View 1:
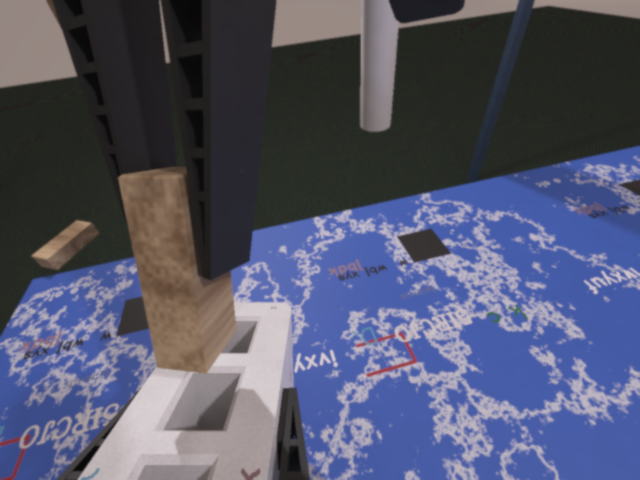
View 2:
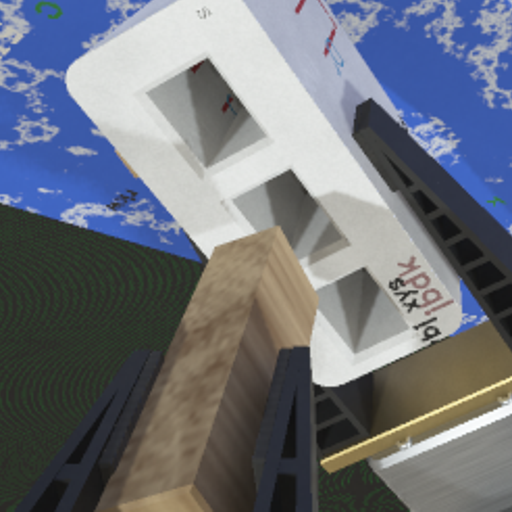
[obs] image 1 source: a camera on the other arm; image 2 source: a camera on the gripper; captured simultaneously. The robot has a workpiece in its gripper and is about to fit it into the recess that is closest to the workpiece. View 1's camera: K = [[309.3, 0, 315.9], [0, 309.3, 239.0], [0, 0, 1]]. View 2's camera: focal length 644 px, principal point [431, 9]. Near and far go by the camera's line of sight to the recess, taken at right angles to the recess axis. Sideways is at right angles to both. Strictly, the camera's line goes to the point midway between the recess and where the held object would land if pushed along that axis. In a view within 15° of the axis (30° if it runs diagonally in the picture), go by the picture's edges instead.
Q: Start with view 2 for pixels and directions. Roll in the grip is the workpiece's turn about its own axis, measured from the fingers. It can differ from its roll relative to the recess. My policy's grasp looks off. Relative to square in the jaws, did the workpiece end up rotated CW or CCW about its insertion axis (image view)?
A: CCW
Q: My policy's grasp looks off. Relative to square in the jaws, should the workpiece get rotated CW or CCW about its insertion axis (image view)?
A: CW
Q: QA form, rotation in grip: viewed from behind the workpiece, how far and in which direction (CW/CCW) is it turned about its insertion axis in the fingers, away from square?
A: 20° CCW
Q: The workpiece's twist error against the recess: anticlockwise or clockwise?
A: The twist error is clockwise.
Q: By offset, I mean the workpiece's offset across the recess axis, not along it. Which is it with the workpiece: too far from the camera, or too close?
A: Too close to the camera, 0.7 mm.
